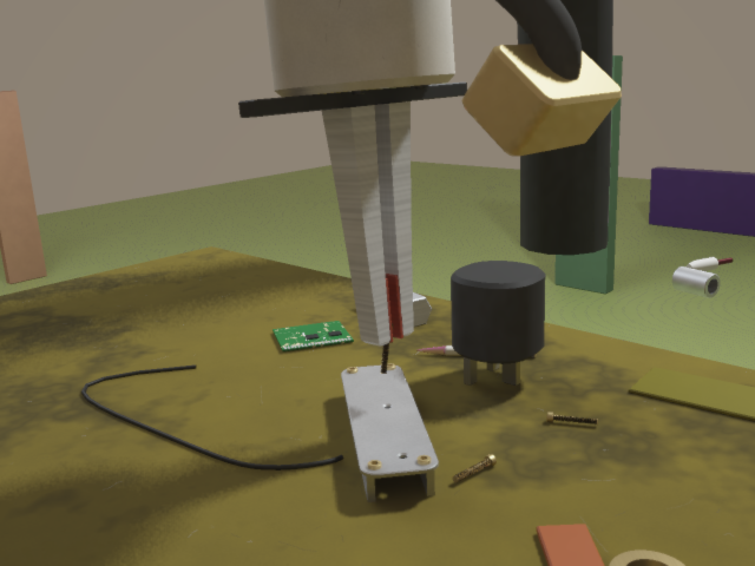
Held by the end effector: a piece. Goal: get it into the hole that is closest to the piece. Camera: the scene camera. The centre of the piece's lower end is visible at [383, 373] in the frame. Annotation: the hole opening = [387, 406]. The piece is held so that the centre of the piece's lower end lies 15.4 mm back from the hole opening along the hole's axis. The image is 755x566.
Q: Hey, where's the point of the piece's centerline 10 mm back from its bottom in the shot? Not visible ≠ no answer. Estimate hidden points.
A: [385, 350]

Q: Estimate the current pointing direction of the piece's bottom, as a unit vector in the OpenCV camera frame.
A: [-0.09, 0.99, 0.12]

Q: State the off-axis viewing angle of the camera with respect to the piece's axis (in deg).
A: 77°

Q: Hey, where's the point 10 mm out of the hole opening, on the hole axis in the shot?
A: [386, 385]

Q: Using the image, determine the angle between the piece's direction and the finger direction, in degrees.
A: 12°

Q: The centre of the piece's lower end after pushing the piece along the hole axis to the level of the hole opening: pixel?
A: [384, 406]

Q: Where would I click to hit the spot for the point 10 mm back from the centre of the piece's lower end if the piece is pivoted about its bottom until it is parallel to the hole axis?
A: [382, 351]

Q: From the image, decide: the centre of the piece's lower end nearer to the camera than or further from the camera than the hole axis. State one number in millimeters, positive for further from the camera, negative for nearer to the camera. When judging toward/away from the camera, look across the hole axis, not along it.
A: 0.3

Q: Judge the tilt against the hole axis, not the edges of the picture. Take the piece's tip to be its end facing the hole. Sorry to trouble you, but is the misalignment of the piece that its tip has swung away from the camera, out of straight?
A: No

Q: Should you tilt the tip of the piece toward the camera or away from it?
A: away

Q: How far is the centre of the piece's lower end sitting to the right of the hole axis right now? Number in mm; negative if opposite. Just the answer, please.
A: -1.1

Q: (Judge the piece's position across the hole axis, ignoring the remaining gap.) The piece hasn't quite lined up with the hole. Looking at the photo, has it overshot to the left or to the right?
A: It has overshot to the left.

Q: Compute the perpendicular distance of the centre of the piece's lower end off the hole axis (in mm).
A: 1.2 mm
